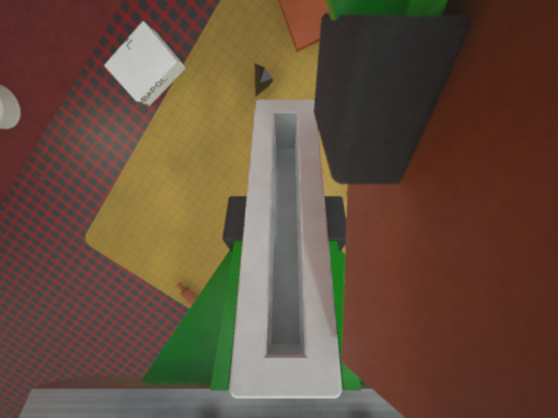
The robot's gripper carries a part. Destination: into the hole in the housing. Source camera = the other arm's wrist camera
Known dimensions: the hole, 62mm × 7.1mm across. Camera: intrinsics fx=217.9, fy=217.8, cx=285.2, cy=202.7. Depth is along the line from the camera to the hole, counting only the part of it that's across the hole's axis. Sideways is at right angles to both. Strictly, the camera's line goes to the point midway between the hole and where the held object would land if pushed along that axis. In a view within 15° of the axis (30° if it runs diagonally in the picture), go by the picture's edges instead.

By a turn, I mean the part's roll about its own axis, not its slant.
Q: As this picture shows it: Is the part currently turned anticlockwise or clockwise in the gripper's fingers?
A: Clockwise
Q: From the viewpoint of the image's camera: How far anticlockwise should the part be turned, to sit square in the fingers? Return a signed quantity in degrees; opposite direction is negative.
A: +8.9
